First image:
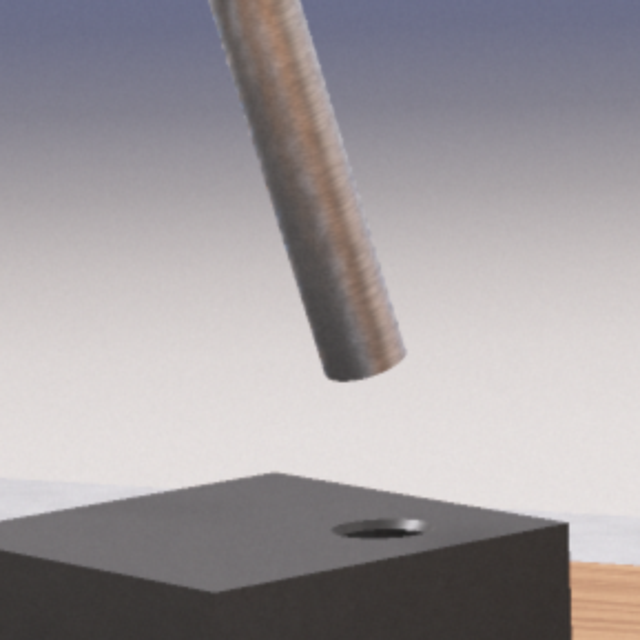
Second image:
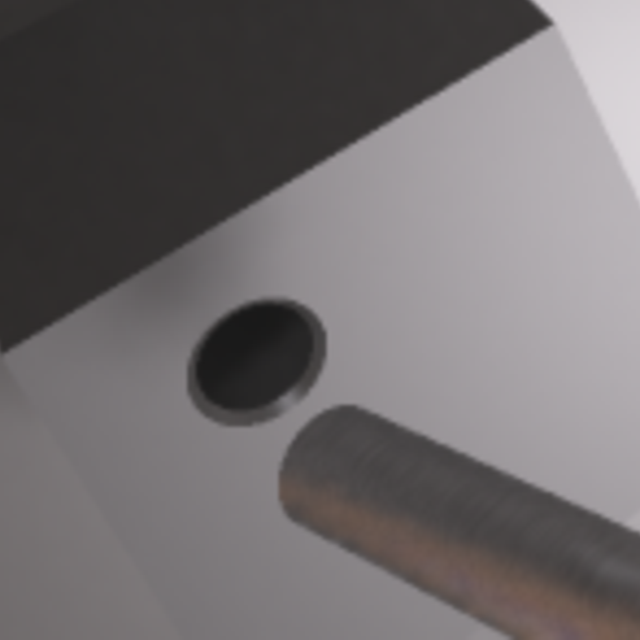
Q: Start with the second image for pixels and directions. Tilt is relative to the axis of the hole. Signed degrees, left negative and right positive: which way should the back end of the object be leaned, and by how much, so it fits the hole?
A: -19°
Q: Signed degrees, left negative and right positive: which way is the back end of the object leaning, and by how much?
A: +19°
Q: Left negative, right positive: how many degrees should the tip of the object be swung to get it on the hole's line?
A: 19°
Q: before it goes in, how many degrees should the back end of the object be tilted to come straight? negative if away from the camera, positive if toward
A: -2°
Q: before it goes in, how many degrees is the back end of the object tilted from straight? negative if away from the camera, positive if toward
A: +2°
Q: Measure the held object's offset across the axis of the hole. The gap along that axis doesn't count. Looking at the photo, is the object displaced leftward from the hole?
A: No
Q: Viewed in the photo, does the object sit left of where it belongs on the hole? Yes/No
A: No
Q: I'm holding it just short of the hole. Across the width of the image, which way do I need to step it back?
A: To the left.
